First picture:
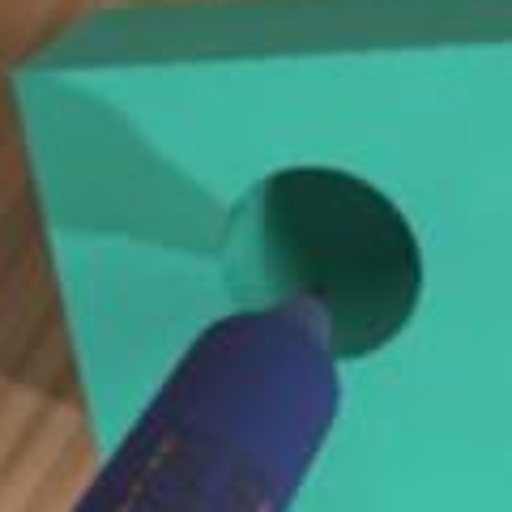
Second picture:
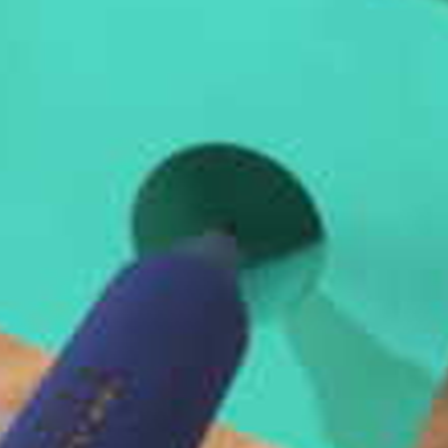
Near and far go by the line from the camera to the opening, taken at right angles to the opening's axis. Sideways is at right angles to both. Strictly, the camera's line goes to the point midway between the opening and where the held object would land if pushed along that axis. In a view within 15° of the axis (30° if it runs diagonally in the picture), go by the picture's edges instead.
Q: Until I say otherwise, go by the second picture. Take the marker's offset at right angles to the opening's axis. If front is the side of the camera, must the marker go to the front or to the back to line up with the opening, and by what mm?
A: To the back, 2.2 mm.
